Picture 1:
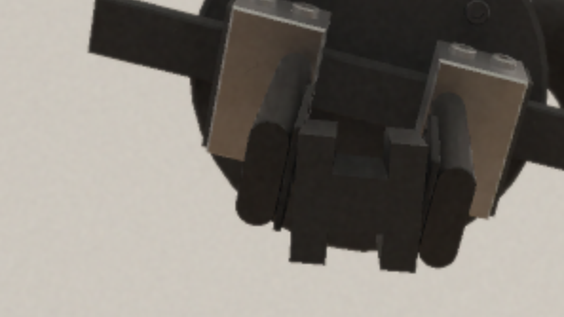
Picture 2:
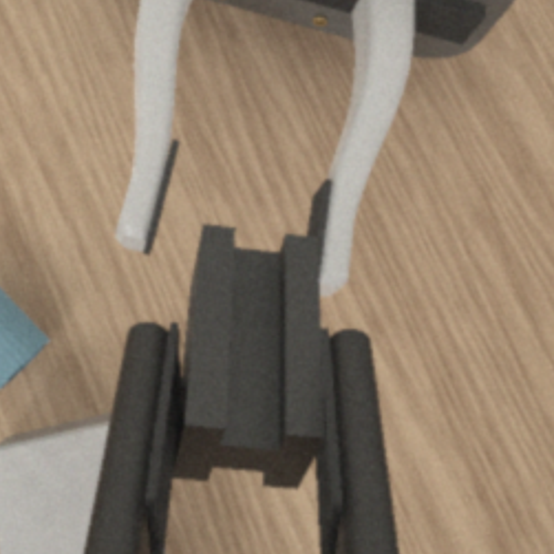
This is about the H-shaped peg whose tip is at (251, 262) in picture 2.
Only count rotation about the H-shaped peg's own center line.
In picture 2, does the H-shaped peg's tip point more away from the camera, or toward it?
away

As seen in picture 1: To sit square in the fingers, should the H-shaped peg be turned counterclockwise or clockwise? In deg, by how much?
8 deg clockwise

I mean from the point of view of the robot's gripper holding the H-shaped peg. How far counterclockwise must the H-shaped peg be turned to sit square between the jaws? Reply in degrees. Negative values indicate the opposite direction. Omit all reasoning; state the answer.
8
